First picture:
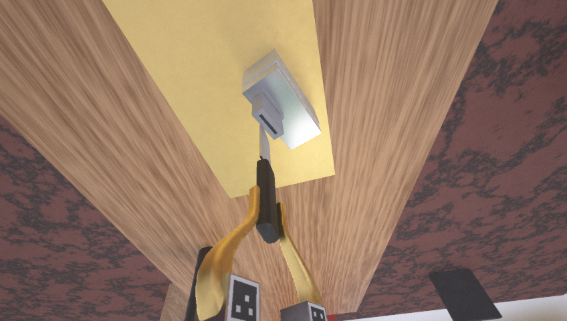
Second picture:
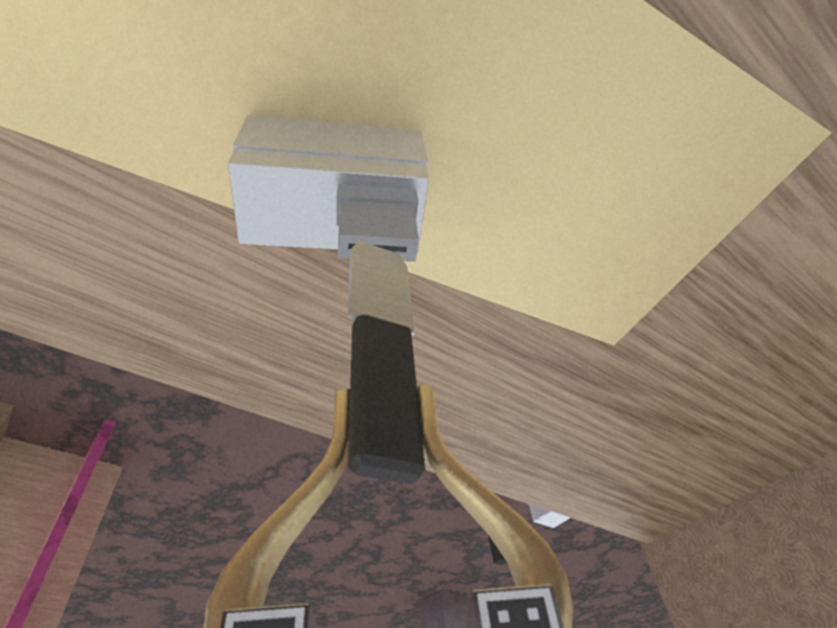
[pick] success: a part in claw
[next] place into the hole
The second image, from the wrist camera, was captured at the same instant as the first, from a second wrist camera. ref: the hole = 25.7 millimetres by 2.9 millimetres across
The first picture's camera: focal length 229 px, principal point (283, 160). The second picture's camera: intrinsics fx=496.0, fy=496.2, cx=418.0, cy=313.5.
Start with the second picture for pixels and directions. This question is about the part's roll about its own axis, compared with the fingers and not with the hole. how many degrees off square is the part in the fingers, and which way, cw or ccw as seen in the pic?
24.2° cw
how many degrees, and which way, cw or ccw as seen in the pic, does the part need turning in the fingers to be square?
24.2° ccw
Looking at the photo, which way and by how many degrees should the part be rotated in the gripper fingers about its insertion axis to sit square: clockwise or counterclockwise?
counterclockwise, 24.2°
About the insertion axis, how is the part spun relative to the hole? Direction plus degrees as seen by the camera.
CW 18.5°
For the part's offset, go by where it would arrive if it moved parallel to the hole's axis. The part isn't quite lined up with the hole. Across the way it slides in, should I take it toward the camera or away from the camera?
away
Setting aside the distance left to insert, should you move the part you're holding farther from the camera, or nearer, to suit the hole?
Farther
